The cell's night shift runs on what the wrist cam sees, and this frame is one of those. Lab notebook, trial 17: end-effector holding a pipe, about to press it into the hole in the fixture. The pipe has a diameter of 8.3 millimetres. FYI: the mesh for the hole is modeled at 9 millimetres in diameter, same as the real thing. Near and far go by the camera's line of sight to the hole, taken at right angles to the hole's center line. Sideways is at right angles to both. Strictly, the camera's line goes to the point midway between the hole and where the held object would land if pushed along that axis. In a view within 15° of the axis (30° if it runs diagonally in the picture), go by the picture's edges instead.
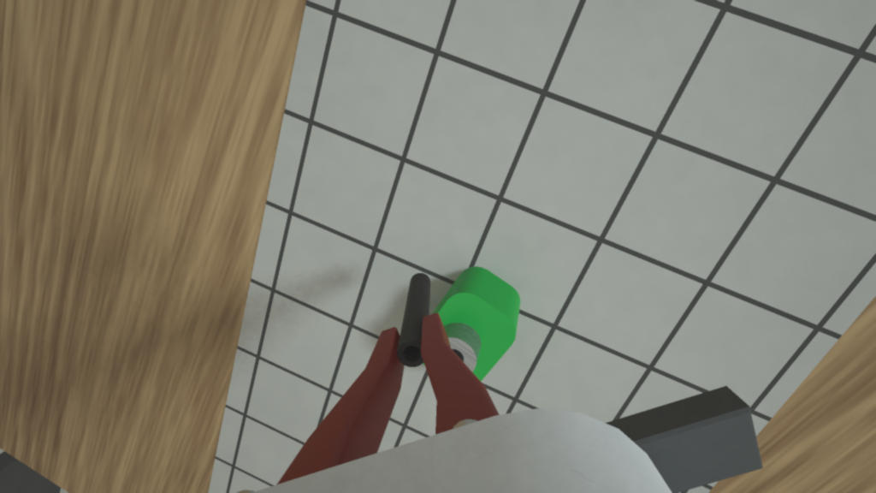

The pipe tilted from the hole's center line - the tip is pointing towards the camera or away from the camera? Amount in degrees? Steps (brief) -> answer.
If it were straight, the pipe would be seen about 28° from end-on
It's seen about 19° from end-on
Its tail end leans 28 - 19 = 9° towards the camera, so its tip points away from the camera
=> Away, 9 degrees
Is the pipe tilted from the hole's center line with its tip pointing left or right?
Left
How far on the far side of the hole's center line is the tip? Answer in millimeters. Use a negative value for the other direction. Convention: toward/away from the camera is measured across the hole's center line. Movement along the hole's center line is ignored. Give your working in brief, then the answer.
Tip at (420, 282), hole at (453, 358)
Gap along the axis ≈ 5.8 mm
Pushed straight in, it lands at (424, 277)
Its miss has a component of 59.4 px towards the camera
Scale that way ≈ 2.04 px/mm
Offset = 59.4 / 2.04 = 29.1 mm
=> -29.1
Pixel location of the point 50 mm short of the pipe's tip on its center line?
(413, 338)
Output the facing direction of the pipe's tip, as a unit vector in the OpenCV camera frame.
[0.00, -0.25, 0.97]
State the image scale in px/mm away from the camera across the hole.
1.9
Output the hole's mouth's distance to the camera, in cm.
20.1 cm
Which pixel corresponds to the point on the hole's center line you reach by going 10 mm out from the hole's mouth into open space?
(448, 371)
